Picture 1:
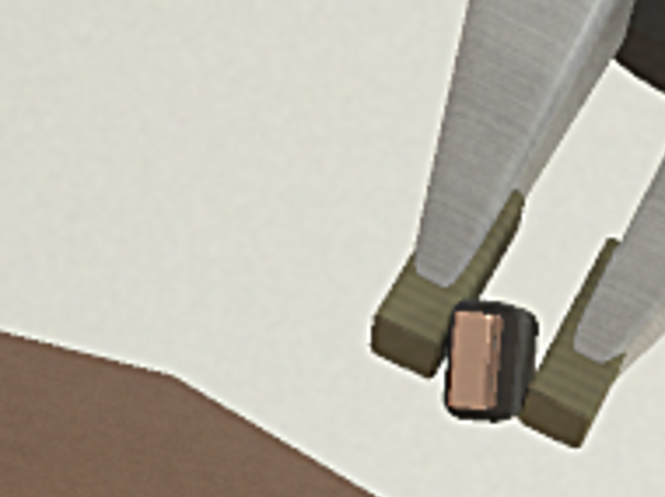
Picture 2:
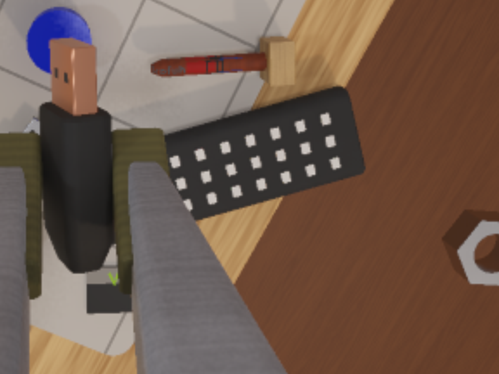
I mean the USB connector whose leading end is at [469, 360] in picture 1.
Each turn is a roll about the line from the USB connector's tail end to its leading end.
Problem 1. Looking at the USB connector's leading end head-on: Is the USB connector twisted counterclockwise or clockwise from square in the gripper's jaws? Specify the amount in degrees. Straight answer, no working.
20° counterclockwise
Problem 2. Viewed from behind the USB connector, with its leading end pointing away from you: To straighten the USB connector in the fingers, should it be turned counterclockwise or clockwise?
Counterclockwise
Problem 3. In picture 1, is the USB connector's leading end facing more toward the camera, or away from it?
Toward
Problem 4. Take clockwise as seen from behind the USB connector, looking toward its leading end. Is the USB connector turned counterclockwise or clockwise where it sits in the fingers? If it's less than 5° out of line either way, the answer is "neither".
Clockwise
